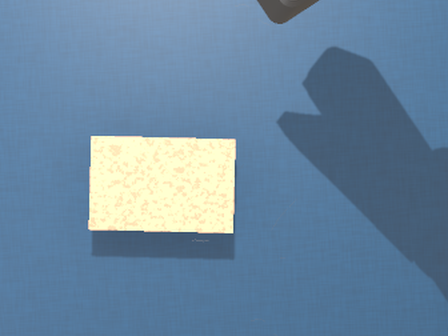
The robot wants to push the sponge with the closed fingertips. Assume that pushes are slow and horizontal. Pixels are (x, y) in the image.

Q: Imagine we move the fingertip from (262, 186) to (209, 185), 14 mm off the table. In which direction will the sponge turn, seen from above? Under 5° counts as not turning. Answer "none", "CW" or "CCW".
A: none

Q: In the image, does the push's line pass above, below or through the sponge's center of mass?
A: Through it

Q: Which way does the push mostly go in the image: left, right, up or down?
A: left
